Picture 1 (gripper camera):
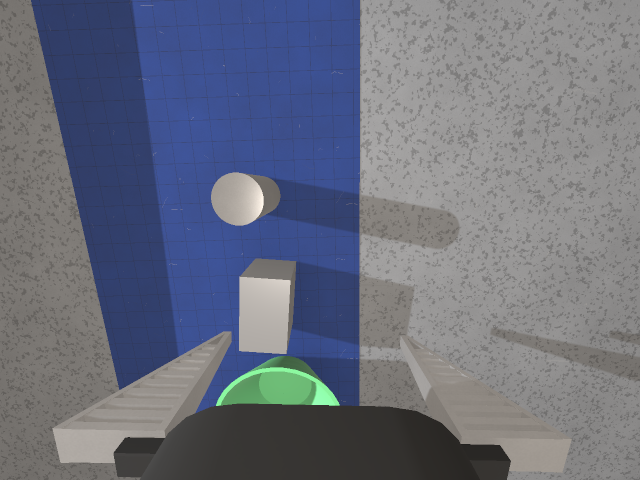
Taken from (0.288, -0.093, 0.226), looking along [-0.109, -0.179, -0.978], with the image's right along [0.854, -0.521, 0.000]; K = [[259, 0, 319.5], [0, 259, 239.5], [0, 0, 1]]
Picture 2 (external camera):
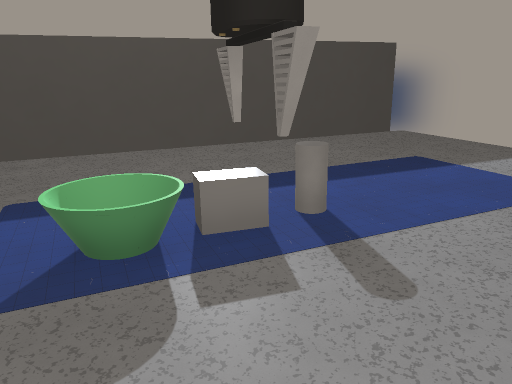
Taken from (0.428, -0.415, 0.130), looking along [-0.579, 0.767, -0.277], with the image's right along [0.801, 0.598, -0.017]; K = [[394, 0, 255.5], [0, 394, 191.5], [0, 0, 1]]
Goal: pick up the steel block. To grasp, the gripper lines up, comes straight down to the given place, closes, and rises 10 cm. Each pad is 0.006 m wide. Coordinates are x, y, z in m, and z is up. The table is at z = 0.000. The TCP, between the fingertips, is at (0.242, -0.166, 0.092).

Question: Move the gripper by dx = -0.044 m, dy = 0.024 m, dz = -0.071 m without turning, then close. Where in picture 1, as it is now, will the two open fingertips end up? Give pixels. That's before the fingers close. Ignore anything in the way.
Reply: (200, 291) and (315, 294)

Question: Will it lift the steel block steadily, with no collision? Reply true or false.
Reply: true
